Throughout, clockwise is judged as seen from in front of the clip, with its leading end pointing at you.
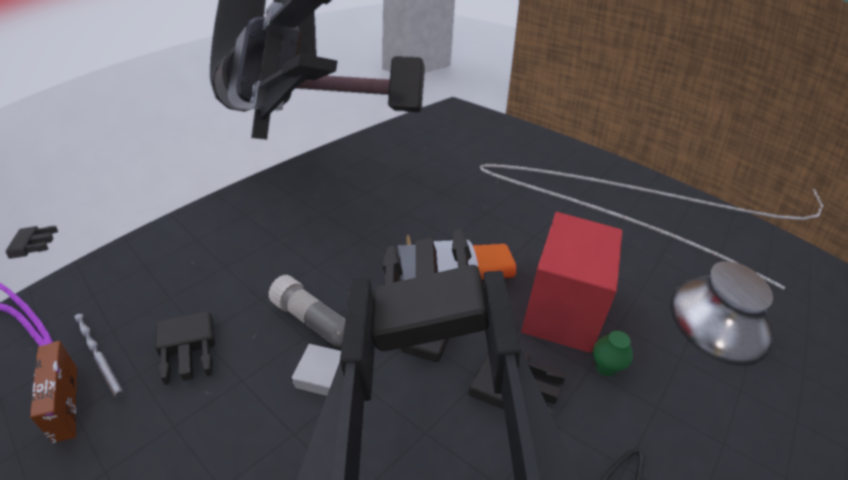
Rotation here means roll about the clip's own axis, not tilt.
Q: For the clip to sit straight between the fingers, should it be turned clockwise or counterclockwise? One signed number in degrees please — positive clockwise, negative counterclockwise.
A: -13
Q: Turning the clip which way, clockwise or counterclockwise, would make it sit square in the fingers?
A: counterclockwise
